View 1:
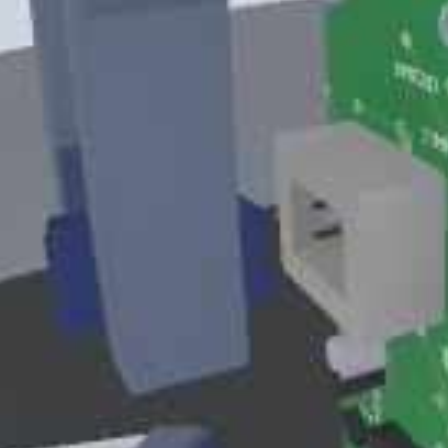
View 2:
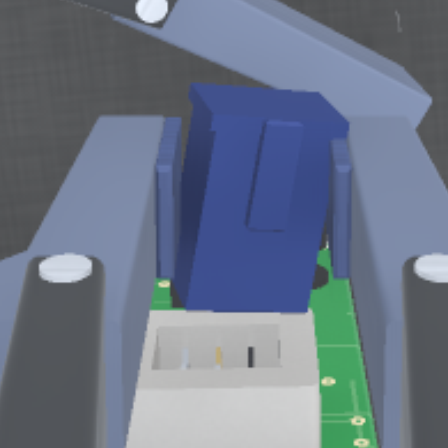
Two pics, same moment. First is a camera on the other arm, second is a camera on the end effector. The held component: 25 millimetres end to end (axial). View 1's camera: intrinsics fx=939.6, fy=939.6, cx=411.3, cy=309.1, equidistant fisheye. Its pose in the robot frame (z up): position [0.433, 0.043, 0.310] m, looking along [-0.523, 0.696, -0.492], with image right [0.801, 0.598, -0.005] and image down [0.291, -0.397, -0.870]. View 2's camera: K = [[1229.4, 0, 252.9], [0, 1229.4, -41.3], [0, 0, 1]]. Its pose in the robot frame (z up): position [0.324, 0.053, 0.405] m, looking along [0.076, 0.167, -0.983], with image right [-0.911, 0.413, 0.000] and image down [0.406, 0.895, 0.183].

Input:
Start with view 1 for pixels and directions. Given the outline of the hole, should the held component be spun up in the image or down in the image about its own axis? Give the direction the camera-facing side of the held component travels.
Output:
down
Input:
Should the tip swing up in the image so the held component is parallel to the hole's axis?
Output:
yes
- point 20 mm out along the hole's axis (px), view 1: (163, 274)
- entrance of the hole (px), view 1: (316, 235)
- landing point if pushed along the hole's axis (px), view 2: (236, 345)
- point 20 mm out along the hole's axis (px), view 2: (213, 196)
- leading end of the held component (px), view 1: (255, 242)
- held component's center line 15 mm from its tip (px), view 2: (254, 180)
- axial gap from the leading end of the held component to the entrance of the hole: 7.2 mm
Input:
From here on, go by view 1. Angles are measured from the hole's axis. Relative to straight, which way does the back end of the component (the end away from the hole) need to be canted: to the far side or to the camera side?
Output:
Camera side
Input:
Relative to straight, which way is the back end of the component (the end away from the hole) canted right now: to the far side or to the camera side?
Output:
Far side
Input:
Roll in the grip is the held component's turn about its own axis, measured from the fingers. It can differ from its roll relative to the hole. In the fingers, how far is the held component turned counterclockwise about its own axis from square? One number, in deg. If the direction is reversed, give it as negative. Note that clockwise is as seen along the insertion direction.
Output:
16
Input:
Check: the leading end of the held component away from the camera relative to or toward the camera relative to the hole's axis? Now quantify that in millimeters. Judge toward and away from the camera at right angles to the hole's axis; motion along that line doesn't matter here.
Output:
away, 2.2 mm
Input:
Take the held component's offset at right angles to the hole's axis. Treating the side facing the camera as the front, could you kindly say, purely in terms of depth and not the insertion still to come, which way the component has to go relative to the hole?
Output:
Toward the front
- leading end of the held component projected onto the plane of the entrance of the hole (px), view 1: (308, 229)
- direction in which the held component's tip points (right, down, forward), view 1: [0.94, -0.16, 0.29]
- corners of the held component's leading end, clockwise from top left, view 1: (241, 194), (260, 205), (272, 296), (251, 275)
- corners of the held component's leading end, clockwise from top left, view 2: (165, 270), (280, 273), (306, 314), (184, 312)
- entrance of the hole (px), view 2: (217, 346)
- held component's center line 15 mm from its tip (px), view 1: (136, 261)
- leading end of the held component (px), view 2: (235, 292)
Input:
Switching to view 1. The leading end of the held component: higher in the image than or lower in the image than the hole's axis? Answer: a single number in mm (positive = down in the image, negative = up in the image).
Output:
-1.0
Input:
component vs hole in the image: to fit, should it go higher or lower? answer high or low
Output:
low
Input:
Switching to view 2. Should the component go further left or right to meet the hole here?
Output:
left
